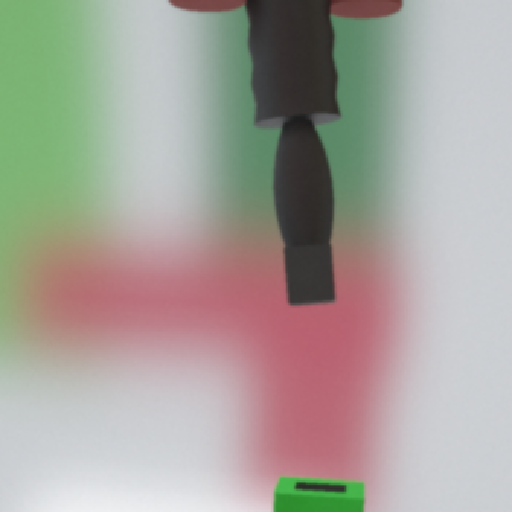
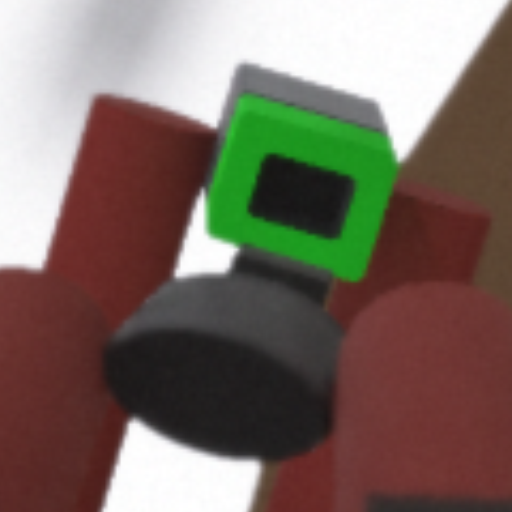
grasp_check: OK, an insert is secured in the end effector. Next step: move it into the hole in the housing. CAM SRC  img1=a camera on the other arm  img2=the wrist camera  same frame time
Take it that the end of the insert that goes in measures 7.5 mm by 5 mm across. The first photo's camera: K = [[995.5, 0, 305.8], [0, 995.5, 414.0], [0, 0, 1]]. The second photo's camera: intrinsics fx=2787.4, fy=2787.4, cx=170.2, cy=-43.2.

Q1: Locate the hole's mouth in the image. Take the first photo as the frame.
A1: (320, 487)
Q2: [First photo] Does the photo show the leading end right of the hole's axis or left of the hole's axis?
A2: Left
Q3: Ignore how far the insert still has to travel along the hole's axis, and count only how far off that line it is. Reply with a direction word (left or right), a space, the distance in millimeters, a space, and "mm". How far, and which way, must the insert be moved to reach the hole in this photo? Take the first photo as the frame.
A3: right 3.0 mm
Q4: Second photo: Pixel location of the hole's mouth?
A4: (301, 196)
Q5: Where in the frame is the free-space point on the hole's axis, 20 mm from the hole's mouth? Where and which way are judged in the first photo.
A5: (327, 366)
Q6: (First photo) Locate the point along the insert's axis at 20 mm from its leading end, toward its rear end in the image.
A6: (302, 177)
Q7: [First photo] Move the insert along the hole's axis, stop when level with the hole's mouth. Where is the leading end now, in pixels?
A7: (302, 486)
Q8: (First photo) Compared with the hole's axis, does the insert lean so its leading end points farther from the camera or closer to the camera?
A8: Closer
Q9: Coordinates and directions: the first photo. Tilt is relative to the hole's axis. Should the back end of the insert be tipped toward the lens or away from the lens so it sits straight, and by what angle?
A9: Toward the lens, 8.3°
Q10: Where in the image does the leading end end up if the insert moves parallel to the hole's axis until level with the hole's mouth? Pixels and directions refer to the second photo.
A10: (267, 191)
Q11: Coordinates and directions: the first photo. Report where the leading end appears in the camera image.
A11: (312, 303)
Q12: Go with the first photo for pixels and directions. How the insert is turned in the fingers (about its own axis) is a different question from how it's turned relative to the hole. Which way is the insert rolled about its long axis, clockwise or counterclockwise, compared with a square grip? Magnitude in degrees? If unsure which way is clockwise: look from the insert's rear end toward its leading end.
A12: 15.0° clockwise
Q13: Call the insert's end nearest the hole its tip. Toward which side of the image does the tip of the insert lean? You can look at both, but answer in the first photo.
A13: Right
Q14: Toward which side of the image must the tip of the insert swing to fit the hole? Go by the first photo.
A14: Left
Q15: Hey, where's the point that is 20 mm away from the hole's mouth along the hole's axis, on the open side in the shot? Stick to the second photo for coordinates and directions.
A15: (312, 258)
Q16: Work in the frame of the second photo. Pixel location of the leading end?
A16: (279, 287)
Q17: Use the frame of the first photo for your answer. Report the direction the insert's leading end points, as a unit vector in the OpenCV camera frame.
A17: [0.08, 1.00, 0.02]
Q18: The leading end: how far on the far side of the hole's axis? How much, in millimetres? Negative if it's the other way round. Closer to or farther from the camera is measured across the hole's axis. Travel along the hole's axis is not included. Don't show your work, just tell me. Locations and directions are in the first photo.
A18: -0.3
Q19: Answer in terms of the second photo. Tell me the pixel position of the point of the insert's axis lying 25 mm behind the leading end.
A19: (255, 326)
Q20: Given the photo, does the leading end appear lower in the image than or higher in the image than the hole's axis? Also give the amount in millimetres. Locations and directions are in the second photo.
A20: 0.4 mm higher
